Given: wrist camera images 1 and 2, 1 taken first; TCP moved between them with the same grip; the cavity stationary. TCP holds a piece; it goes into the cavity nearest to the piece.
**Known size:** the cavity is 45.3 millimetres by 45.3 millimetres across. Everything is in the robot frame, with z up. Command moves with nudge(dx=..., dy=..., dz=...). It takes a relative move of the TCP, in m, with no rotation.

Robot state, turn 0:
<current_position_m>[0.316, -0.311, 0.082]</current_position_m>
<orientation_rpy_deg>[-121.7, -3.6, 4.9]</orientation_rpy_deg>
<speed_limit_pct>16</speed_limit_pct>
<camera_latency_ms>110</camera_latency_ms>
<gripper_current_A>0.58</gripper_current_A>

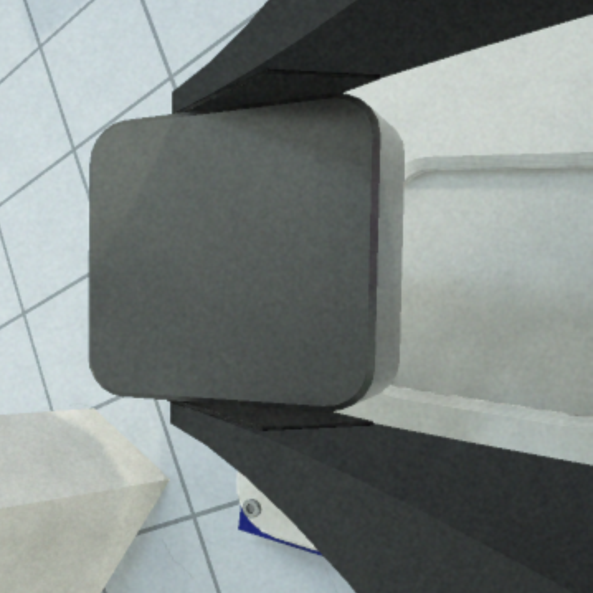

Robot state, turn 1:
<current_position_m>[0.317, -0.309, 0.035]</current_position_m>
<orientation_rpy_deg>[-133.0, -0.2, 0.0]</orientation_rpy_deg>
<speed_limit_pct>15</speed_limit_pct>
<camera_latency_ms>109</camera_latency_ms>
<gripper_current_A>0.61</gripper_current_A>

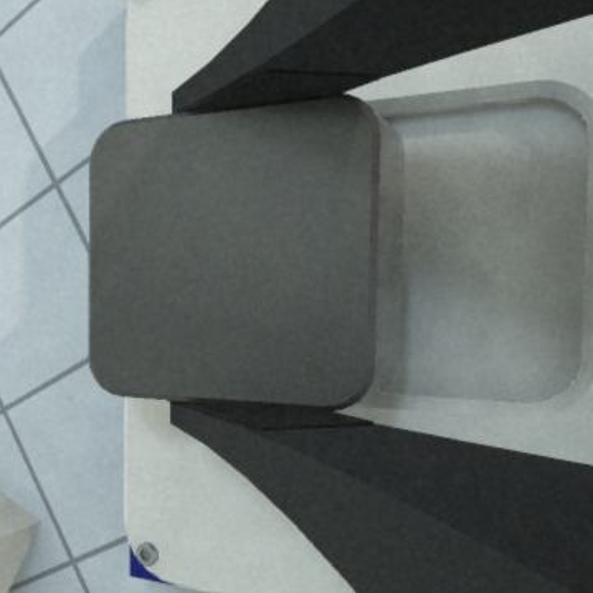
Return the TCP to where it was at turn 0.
nudge(dx=-0.001, dy=-0.002, dz=0.047)
